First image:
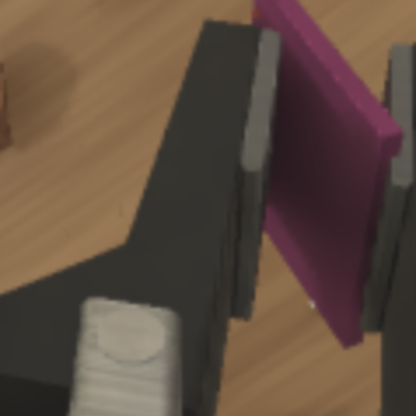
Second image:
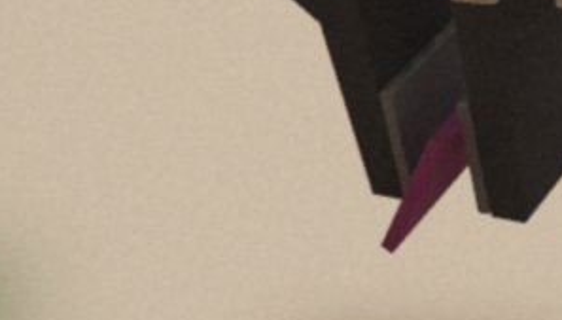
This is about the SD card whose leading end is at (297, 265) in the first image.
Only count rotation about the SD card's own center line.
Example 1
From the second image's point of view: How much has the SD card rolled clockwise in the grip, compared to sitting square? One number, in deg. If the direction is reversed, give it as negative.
32
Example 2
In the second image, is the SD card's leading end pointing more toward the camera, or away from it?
Toward
